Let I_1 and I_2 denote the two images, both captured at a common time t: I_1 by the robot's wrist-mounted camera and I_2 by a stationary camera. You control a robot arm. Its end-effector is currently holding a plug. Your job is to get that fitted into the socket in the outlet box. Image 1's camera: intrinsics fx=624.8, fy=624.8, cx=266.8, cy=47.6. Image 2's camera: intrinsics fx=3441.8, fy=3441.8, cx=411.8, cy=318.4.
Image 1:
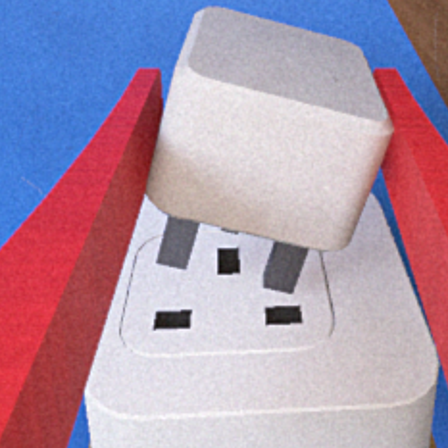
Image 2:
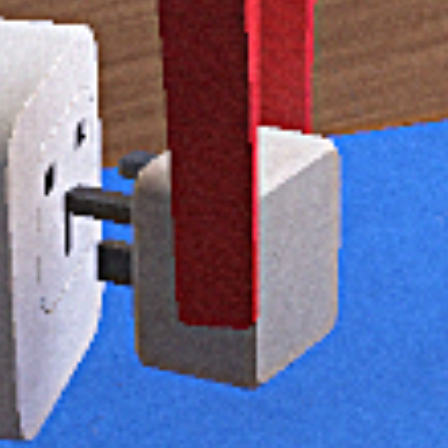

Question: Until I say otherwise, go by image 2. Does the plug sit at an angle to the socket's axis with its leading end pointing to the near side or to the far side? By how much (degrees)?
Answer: 15° to the far side
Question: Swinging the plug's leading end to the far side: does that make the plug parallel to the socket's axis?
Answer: No
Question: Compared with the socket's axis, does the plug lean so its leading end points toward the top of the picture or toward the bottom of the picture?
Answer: Up
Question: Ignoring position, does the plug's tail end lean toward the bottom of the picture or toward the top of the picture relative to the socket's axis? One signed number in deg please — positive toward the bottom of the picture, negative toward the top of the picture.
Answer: 6
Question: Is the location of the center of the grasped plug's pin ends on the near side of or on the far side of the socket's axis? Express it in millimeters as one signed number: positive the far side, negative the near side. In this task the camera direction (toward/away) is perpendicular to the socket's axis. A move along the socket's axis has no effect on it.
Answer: 2.2
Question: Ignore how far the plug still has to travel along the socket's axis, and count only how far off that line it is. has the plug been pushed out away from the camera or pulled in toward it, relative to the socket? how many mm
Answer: pushed out away from the camera, 2.2 mm
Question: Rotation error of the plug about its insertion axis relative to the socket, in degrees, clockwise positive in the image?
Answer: +3
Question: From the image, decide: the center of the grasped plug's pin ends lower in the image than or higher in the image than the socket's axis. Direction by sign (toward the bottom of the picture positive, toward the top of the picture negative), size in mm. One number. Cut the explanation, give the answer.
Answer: 4.4
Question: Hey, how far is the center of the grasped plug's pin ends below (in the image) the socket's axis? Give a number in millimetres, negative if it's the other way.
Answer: 4.4
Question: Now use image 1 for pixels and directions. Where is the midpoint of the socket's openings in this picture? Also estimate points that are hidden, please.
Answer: (228, 284)
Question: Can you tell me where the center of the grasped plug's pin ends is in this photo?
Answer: (227, 244)
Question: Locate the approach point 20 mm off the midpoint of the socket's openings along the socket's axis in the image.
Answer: (226, 204)
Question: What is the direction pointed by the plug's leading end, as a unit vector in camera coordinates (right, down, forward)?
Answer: [-0.27, 0.90, 0.33]
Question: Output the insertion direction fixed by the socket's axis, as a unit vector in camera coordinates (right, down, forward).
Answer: [0.00, 0.94, 0.34]
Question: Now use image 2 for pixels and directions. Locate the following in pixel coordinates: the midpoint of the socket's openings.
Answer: (66, 199)
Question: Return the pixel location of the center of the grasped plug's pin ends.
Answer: (98, 223)
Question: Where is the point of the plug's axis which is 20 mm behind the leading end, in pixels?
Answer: (185, 241)
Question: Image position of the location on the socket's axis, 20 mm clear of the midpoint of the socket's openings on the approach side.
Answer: (163, 207)
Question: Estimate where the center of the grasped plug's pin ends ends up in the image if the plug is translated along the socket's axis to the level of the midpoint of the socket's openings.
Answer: (67, 221)
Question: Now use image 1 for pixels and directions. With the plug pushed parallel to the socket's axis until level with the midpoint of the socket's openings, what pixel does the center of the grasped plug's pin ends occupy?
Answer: (228, 268)
